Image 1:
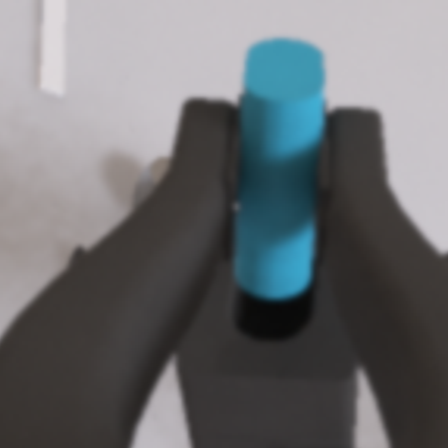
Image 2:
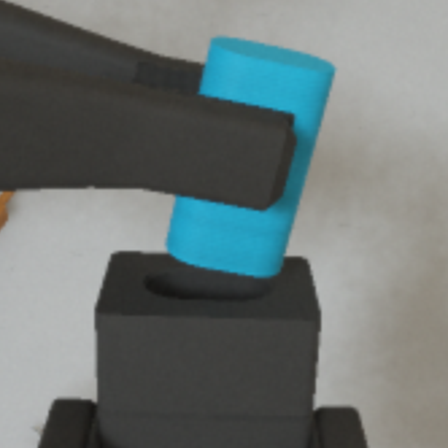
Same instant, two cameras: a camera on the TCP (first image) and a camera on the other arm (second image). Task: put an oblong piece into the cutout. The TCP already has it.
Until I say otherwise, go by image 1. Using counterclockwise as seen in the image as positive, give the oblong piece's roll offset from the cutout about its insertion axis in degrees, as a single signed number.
4
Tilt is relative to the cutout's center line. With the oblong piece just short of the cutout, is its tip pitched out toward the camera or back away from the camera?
Out toward the camera
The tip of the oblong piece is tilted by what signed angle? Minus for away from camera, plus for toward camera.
+10°
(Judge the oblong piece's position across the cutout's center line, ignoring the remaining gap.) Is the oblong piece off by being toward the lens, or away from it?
Away from the lens, 2.0 mm.
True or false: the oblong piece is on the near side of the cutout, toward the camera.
False
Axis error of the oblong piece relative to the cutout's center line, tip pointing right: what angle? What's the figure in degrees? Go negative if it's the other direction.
-6
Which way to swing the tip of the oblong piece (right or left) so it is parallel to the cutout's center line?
Right
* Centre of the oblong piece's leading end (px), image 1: [273, 258]
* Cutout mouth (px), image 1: [273, 289]
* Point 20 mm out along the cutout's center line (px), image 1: [266, 190]
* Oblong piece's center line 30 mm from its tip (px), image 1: [284, 72]
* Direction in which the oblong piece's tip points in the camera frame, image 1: [-0.06, 0.93, 0.37]
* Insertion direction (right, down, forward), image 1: [0.03, 0.85, 0.53]
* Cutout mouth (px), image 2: [209, 283]
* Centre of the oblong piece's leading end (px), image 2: [223, 255]
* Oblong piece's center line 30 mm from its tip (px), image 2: [272, 57]
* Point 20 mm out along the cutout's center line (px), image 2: [213, 151]
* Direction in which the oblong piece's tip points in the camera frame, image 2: [-0.22, 0.87, 0.44]
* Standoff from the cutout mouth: 4.5 mm
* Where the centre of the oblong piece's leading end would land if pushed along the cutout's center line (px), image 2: [222, 283]
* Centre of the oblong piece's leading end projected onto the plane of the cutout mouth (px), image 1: [274, 279]
